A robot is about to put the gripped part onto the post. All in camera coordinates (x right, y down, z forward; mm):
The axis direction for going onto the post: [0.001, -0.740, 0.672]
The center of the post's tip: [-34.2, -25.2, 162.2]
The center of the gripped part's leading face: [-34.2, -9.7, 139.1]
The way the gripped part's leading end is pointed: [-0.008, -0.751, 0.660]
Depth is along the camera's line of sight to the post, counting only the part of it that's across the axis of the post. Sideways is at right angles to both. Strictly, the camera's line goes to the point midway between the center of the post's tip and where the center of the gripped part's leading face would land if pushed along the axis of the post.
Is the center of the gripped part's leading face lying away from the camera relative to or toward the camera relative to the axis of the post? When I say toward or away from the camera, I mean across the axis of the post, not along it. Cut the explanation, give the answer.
Toward

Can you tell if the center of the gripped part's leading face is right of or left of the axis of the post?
Left

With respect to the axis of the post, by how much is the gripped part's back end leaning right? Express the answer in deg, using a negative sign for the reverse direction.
+0.8

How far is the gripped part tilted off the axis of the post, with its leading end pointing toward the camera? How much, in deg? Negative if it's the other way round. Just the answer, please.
+0.7
